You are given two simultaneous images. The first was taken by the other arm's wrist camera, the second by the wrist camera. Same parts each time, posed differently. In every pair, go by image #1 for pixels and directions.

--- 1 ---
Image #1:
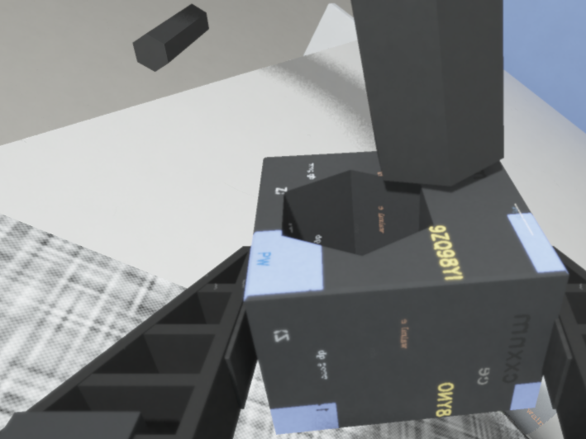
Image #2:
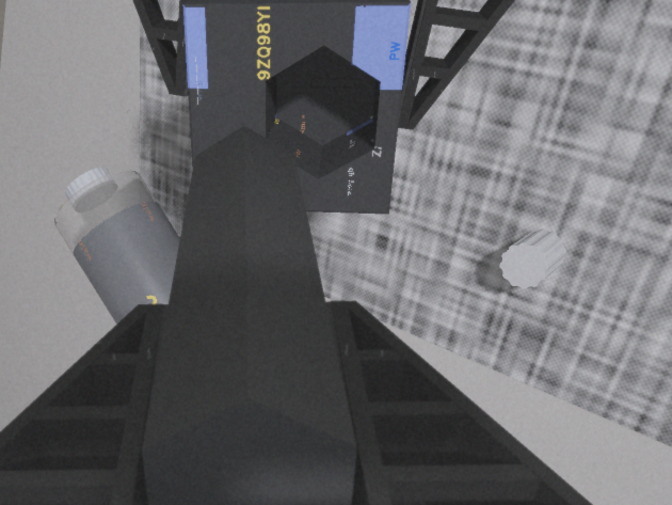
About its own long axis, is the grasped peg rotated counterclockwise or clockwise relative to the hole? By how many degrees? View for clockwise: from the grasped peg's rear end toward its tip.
0°

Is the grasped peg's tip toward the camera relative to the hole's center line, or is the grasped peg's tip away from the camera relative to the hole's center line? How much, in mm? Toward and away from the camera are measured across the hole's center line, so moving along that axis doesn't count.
away, 18.1 mm

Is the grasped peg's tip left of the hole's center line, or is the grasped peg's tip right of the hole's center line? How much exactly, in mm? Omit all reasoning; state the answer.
right, 15.8 mm

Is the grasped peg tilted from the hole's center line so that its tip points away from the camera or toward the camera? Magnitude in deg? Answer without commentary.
away, 1°
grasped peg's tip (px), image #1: (437, 153)

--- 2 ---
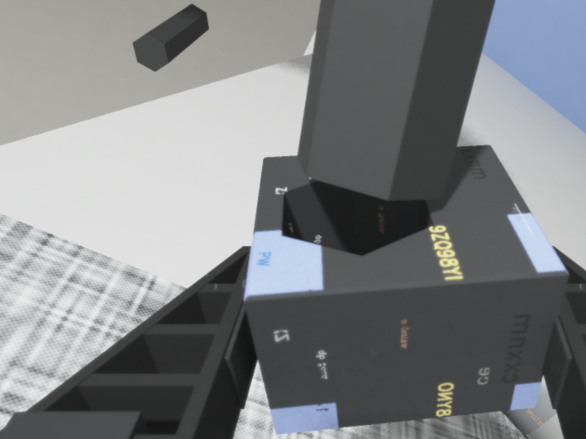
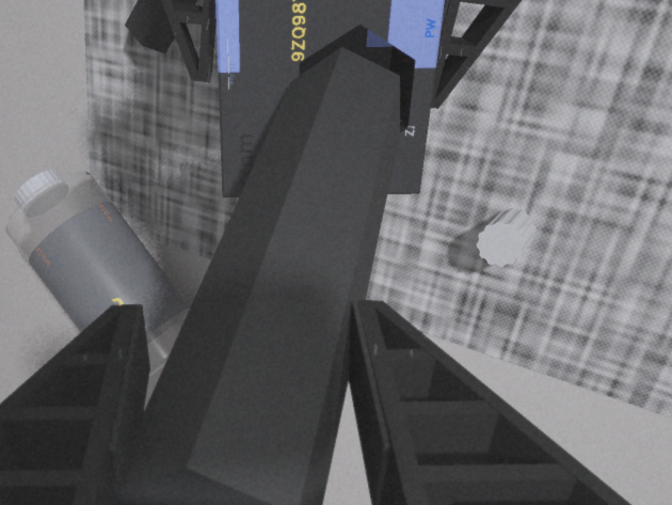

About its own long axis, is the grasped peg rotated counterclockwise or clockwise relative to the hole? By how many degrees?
counterclockwise, 7°

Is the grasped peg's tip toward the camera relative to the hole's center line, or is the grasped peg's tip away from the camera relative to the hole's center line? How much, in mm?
away, 1.6 mm

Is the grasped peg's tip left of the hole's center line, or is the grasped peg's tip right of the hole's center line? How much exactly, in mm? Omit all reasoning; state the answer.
right, 2.6 mm

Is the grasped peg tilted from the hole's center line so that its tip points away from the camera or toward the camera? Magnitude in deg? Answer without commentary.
toward, 15°
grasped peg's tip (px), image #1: (368, 178)

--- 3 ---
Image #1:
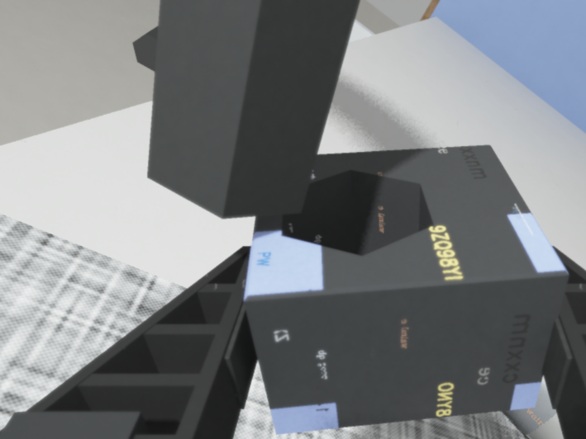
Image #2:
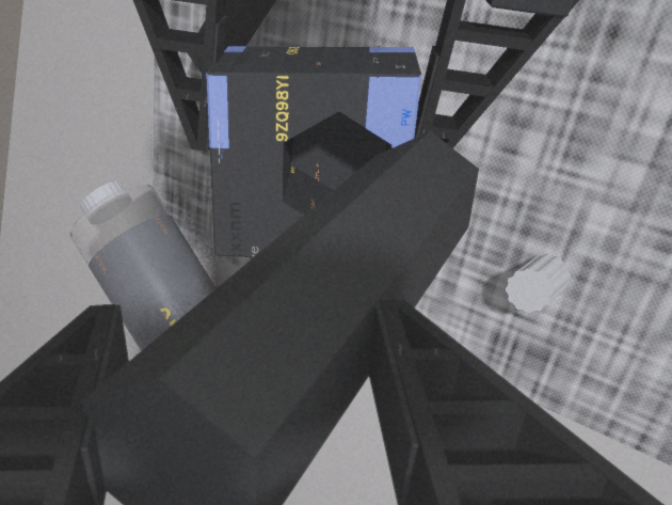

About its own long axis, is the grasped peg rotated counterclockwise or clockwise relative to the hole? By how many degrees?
0°

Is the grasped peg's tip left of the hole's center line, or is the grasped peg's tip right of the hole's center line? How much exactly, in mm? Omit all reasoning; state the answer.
left, 20.6 mm
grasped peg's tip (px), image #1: (231, 175)

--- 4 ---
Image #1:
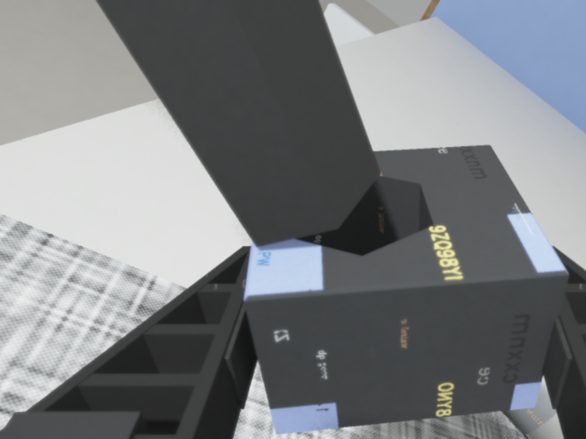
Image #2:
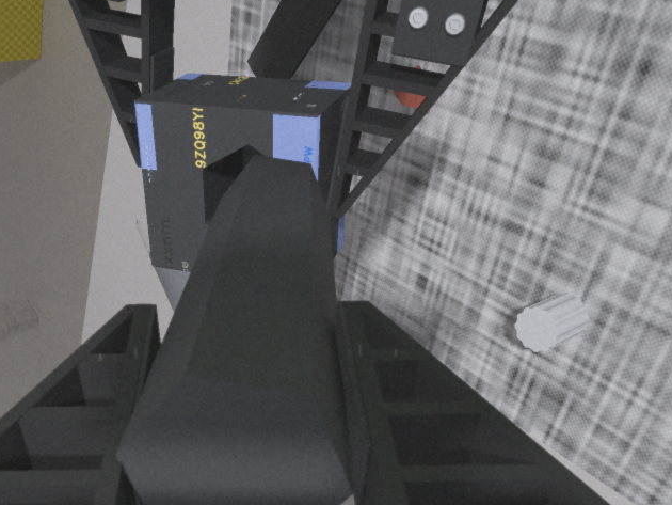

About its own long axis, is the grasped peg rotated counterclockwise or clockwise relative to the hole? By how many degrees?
counterclockwise, 23°

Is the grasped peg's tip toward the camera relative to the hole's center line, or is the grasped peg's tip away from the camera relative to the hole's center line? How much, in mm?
toward, 1.4 mm

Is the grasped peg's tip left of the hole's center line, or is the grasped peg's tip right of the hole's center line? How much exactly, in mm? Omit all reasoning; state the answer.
left, 8.8 mm

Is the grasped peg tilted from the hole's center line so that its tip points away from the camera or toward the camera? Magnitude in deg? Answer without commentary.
away, 6°
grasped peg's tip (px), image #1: (304, 191)
